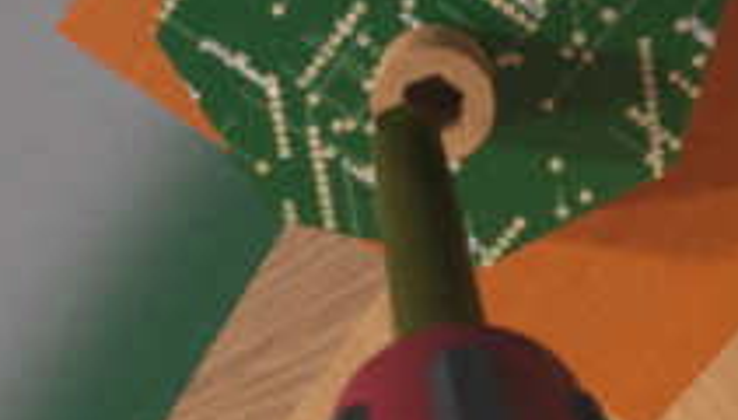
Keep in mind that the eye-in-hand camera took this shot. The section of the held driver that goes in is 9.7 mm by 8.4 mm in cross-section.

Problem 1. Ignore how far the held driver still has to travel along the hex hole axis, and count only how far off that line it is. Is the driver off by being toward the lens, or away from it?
Away from the lens, 1 mm.
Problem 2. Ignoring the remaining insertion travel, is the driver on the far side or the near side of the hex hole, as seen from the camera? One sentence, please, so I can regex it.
It is on the far side.
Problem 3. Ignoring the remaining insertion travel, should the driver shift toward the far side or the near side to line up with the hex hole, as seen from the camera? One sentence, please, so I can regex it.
It should shift toward the near side.
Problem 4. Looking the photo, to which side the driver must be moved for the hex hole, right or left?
Right
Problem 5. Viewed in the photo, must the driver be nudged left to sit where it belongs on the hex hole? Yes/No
No
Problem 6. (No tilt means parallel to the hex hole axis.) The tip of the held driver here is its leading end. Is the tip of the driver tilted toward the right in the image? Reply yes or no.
no
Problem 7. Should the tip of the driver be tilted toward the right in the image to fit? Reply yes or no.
yes
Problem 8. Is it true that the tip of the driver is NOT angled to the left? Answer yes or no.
no
